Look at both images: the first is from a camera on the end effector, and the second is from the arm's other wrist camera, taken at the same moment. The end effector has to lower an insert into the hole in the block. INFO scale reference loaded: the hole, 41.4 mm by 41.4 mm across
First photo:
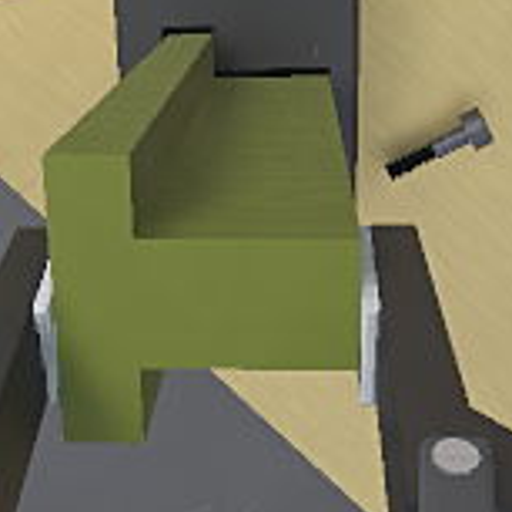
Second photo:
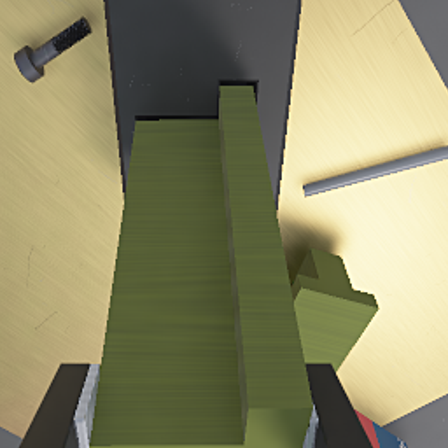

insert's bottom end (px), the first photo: (249, 112)
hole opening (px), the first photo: (246, 108)
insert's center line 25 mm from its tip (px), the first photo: (245, 132)
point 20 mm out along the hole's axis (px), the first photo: (243, 129)
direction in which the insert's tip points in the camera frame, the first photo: [0.10, -0.29, 0.95]
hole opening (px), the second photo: (195, 145)
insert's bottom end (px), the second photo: (193, 145)
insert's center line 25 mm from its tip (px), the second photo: (193, 181)
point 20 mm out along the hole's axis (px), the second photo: (195, 168)
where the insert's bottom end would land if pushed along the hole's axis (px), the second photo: (193, 143)
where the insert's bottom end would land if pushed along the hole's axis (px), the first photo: (250, 110)

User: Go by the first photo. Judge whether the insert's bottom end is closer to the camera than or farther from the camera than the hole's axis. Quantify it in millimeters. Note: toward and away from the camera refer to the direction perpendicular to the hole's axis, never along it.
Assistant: 0 mm

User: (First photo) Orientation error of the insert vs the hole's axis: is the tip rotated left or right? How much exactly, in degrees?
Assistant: 1° right

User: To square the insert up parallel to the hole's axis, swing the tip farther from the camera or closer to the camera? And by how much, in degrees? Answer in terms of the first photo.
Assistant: 5° closer

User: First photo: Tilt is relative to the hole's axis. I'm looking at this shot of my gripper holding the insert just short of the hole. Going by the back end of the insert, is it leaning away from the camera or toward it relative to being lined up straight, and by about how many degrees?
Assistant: Toward the camera, 5°

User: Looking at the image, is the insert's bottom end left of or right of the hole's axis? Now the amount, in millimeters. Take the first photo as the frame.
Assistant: 1 mm right

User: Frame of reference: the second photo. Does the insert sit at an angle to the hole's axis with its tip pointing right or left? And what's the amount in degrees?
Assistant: 0°
